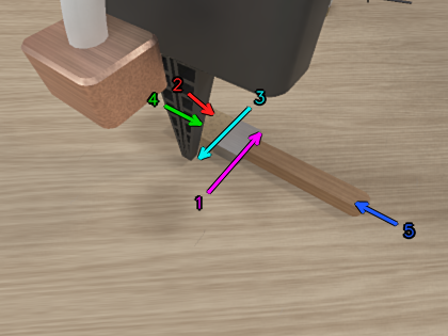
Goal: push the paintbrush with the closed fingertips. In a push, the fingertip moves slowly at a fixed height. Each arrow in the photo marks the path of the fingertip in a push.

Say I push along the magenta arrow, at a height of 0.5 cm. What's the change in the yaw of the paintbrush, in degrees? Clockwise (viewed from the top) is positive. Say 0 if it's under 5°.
18
